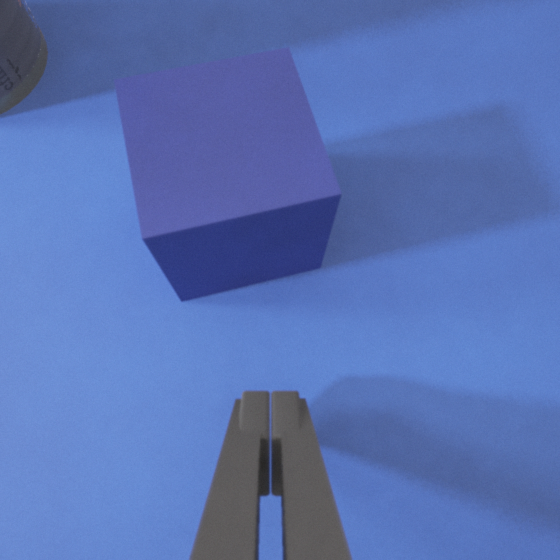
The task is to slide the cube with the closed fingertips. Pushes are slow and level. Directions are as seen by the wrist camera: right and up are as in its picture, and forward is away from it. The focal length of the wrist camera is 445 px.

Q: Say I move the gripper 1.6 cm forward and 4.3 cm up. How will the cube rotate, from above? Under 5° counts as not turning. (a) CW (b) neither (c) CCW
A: c

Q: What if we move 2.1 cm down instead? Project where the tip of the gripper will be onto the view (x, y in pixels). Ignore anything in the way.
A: [270, 506]

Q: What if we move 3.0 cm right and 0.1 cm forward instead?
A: [398, 415]
